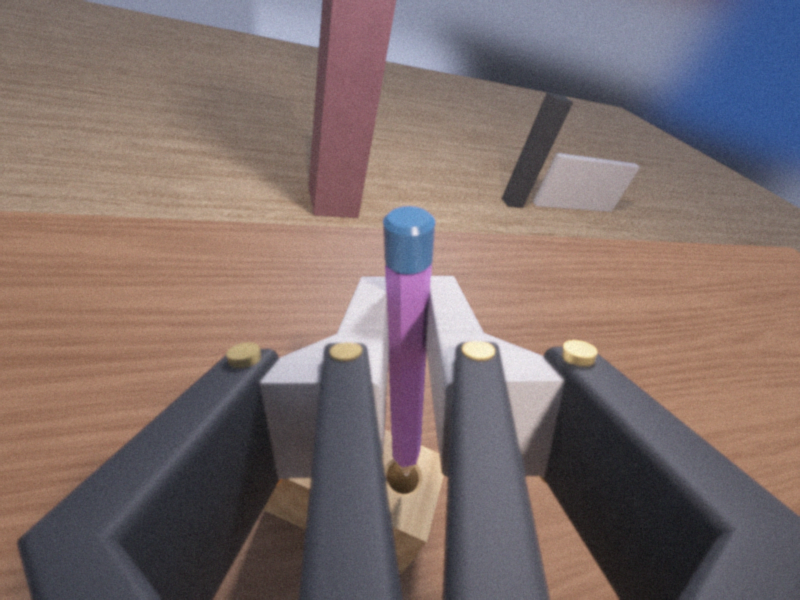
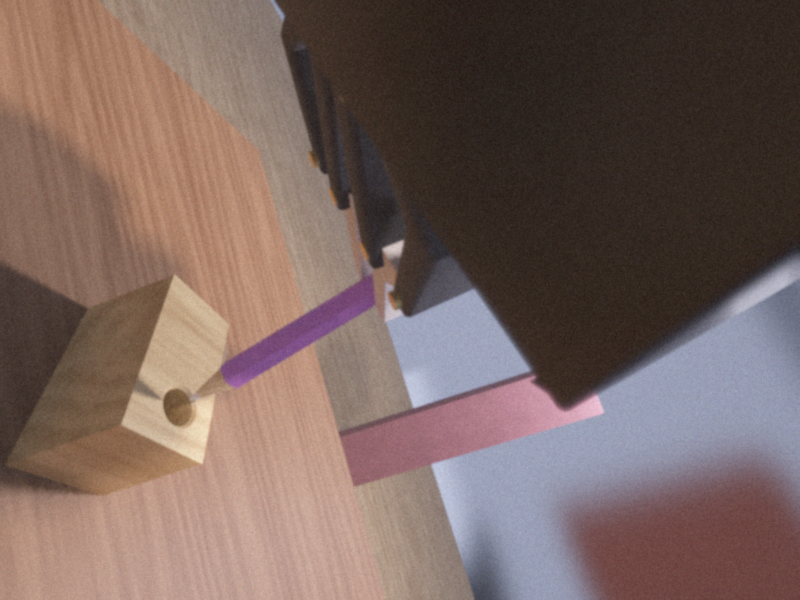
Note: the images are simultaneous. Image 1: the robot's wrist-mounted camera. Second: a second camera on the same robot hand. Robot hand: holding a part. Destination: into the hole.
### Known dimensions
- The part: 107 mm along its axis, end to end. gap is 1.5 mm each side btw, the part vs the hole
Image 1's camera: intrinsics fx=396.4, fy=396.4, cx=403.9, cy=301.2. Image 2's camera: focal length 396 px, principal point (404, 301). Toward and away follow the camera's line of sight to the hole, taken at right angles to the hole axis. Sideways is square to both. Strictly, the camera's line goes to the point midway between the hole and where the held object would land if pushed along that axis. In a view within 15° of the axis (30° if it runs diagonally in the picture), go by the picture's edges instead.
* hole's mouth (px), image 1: (403, 475)
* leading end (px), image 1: (406, 474)
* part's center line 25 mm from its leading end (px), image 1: (406, 439)
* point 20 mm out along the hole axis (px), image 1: (416, 450)
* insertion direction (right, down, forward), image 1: [-0.22, 0.73, 0.65]
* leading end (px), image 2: (190, 399)
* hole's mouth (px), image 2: (180, 405)
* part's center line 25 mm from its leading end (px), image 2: (254, 360)
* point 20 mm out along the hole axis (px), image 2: (233, 387)
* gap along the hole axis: 6 mm
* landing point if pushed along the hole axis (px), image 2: (175, 404)
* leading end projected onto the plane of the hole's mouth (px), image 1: (402, 481)
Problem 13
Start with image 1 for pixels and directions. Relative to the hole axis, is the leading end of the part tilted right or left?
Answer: right
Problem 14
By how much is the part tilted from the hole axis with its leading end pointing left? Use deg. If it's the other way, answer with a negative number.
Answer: -11
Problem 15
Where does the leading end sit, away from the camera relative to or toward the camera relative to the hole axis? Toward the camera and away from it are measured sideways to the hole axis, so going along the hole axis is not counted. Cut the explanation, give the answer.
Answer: toward
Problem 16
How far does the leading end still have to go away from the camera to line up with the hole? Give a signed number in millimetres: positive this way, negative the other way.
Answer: 2
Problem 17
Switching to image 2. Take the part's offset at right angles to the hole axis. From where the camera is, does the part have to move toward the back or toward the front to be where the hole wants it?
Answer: back
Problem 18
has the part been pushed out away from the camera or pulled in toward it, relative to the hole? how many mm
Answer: pulled in toward the camera, 2 mm
